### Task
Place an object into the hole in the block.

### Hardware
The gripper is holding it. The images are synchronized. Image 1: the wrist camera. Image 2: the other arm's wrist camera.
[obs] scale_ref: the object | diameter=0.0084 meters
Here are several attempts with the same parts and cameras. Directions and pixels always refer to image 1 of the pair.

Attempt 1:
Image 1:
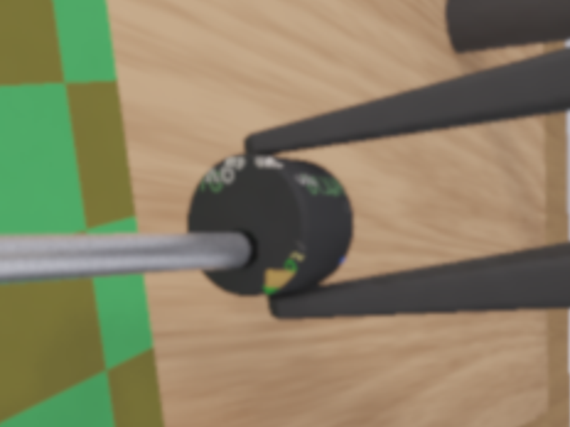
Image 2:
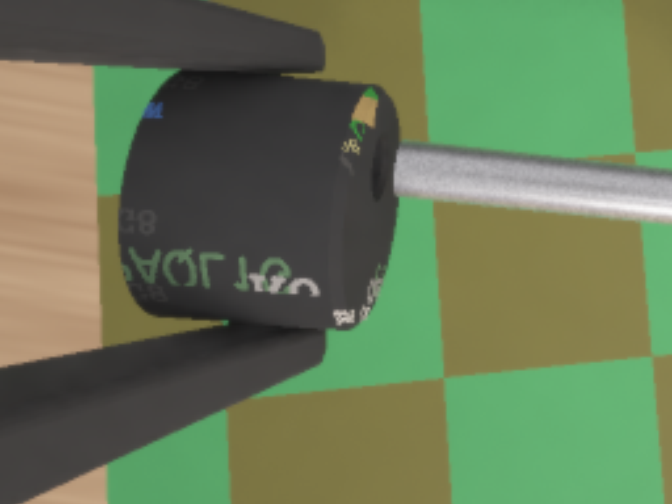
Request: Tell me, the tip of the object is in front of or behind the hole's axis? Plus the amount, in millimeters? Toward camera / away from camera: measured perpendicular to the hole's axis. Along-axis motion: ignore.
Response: 0 mm
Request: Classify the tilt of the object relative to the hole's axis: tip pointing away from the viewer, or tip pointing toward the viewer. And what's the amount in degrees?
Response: 1° toward
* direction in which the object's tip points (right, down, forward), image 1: [0.50, 0.02, 0.87]

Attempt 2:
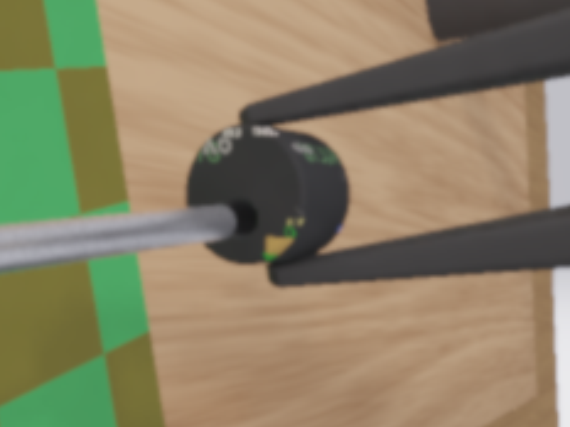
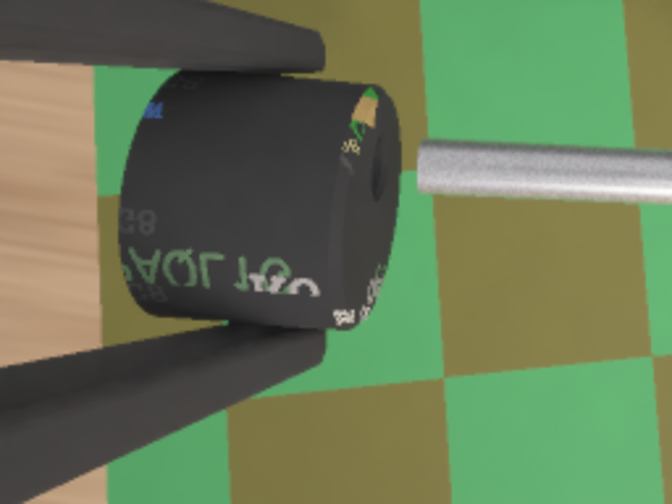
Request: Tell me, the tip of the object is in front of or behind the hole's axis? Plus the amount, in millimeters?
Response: 2 mm behind
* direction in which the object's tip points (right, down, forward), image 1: [0.46, -0.05, 0.89]

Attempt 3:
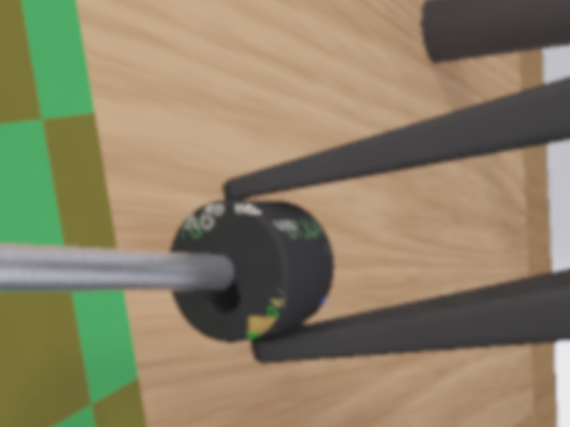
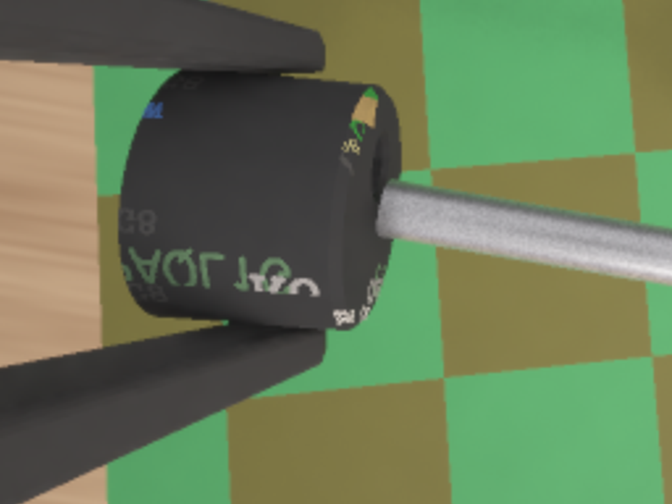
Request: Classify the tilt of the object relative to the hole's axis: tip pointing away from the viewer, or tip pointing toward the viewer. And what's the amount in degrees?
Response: 1° away
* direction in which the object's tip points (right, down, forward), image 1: [0.45, 0.08, 0.89]
